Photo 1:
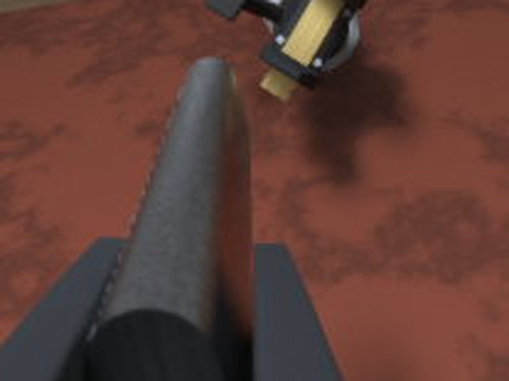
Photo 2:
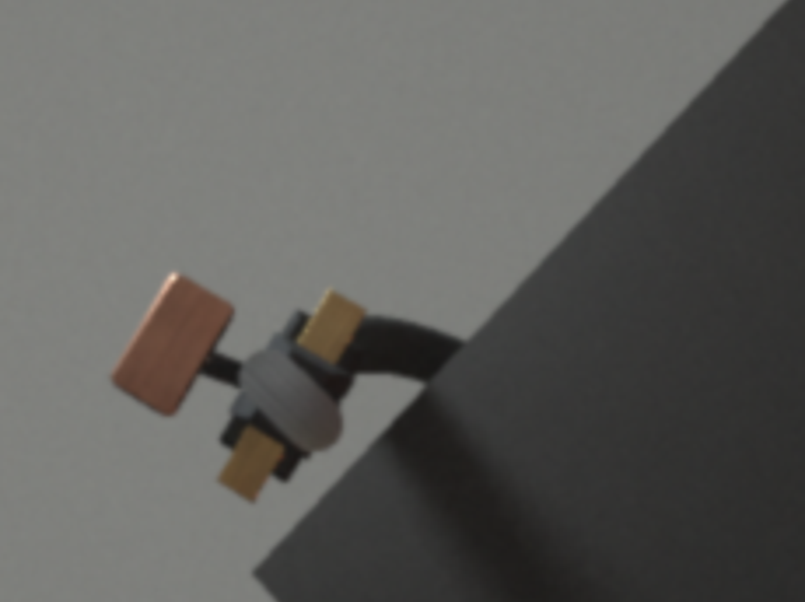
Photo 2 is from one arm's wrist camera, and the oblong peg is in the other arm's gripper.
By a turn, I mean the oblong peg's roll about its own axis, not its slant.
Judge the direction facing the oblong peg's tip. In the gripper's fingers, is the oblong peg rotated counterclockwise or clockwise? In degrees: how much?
14 deg clockwise
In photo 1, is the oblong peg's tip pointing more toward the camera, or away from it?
Away
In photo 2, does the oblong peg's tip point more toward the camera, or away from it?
Toward
